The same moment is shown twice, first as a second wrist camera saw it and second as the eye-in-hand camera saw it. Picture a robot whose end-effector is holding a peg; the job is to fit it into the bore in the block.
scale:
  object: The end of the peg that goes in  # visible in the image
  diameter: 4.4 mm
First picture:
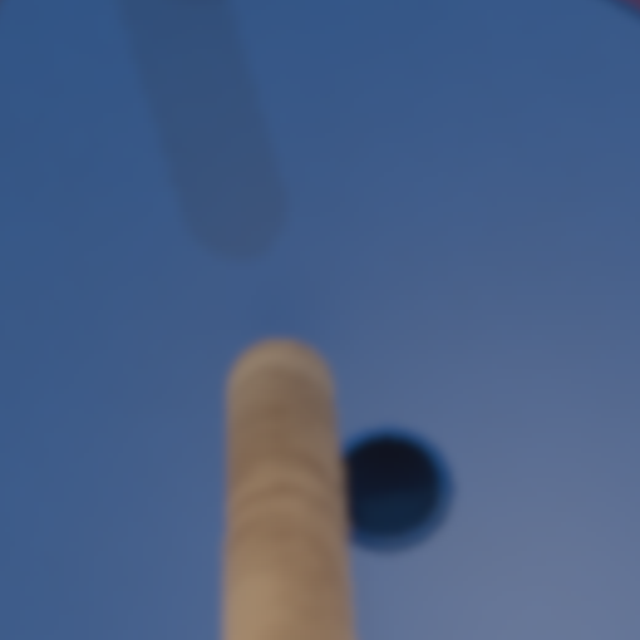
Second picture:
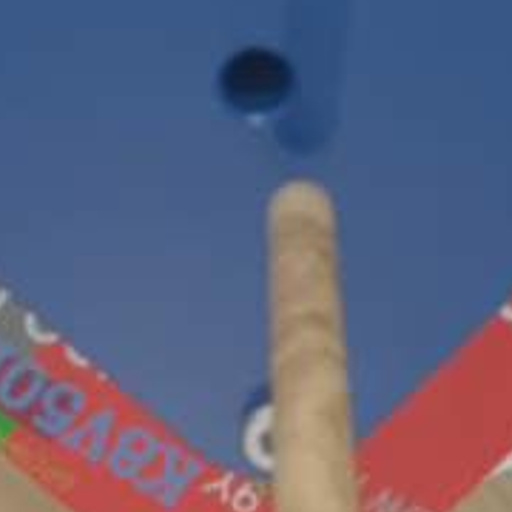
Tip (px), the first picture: (280, 387)
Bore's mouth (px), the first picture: (387, 490)
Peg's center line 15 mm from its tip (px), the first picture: (285, 509)
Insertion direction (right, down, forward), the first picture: [0.05, -0.33, 0.94]
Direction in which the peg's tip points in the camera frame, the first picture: [0.04, -0.32, 0.95]
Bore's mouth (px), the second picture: (256, 85)
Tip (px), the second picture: (299, 209)
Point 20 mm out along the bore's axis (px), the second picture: (261, 239)
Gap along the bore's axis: 4.2 mm
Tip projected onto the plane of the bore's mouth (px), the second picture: (297, 178)
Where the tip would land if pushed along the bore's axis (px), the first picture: (280, 357)
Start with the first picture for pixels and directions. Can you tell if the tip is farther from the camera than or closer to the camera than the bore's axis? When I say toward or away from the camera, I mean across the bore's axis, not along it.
Closer
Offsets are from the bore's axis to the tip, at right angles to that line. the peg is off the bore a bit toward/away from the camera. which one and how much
toward, 6.2 mm
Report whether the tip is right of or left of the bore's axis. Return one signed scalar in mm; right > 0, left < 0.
-4.2
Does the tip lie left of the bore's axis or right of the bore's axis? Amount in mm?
4.2 mm left
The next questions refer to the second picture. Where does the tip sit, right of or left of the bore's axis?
Right
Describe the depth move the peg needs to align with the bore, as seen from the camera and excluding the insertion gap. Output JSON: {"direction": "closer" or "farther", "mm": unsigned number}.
{"direction": "closer", "mm": 7.1}
